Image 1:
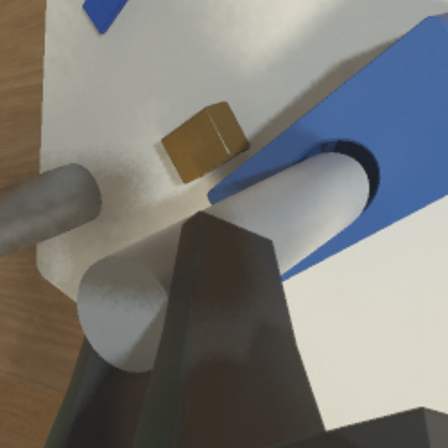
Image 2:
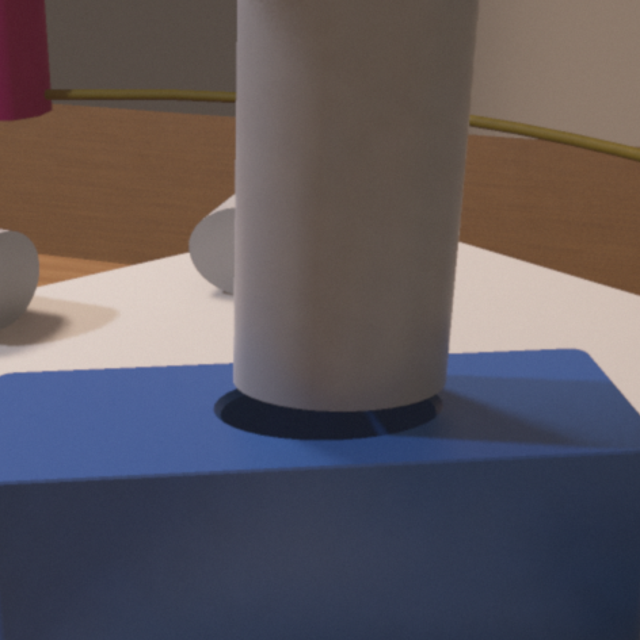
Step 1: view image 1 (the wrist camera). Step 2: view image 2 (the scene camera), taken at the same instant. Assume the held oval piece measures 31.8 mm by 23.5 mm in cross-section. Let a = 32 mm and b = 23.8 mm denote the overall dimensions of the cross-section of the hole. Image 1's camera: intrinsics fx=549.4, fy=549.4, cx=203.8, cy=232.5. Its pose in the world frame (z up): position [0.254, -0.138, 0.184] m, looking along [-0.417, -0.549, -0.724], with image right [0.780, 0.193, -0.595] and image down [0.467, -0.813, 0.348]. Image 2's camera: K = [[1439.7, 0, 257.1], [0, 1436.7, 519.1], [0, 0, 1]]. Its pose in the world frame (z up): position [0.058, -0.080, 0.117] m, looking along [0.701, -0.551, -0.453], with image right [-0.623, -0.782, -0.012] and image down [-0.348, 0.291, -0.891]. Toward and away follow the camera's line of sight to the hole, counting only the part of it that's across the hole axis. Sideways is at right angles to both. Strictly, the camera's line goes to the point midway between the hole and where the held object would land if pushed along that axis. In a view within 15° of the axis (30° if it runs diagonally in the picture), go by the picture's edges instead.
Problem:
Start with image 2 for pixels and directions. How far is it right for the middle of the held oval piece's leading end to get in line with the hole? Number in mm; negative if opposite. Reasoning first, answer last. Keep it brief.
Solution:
Tip at [339, 378], hole at [328, 405]
Gap along the axis ≈ 3.4 mm
Pushed straight in, it lands at [339, 400]
Its miss has a component of 11.1 px right
Scale that way ≈ 6.75 px/mm
Offset = 11.1 / 6.75 = 1.6 mm
Answer: -1.6
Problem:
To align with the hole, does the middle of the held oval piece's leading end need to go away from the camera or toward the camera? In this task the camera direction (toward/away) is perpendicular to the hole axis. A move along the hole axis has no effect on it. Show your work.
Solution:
Image 2: tip at [339, 378], hole at [328, 405]
Image 1: tip at [322, 195], hole at [329, 184]
Let g be the gap along the axis, d the offset away from image 2's camera, and s the offset to the right in image 2
s ≈ 1.6 mm
In image 2 it looks 4.0 mm out along the axis: 0.92 g + 0.38 d = 4.0
In image 1 it looks 1.8 mm across the axis (down is positive): 0.99 d - 0.15 s = 1.8
Solving: g = 3.5 mm, d = 2.1 mm
Answer: Toward
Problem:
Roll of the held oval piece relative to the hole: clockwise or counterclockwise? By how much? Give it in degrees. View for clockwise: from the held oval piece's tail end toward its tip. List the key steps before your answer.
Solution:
Across its tip, its midline runs from [234, 381] to [443, 375]
Matched to the hole, that would run from [234, 380] to [444, 376]
So it's rolled about 2° counterclockwise
Answer: Counterclockwise, 2 degrees
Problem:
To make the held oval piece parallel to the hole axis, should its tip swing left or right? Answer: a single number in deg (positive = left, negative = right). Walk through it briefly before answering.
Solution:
Tip at [339, 378]
50 mm back along its center line: [357, 27]
If it were straight, that would be at [345, 25]
The difference has a component of 12.1 px right
At about 7.6 px/mm, that's 12.1 / 7.6 = 1.6 mm
Its tail end leans asin(1.6 / 50) = 2° that way, so its tip points left
Answer: -2
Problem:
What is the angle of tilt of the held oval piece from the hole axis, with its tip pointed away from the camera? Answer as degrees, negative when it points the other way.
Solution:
1
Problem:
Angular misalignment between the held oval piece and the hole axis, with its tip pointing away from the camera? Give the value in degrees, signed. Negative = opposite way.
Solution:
1
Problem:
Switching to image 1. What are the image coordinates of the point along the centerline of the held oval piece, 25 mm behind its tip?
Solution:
[278, 222]
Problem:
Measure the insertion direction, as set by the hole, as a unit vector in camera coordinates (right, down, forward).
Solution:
[0.60, -0.35, 0.72]
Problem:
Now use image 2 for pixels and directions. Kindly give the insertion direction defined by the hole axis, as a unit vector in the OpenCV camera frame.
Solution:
[0.01, 0.89, 0.45]
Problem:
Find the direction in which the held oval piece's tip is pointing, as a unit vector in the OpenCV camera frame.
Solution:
[-0.02, 0.88, 0.48]
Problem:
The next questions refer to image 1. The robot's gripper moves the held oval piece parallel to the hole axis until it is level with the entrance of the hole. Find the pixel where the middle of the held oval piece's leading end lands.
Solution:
[327, 192]
